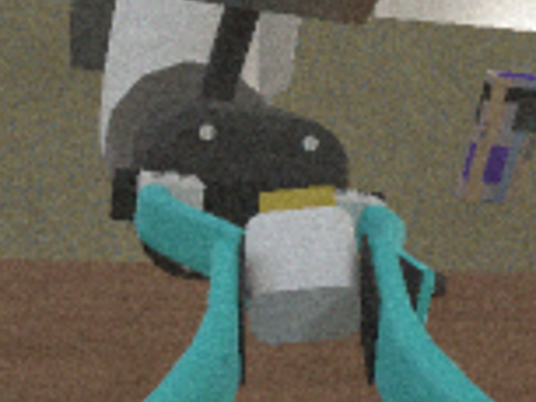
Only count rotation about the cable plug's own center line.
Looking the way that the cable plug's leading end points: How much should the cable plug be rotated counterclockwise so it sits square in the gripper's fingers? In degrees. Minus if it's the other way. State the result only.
-7

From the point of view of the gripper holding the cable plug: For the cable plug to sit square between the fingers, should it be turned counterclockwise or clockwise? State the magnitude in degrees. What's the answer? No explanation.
7 deg clockwise

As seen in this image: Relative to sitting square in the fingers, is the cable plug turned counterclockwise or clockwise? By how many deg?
7 deg counterclockwise

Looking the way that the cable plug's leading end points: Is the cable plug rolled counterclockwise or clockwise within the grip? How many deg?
7 deg counterclockwise
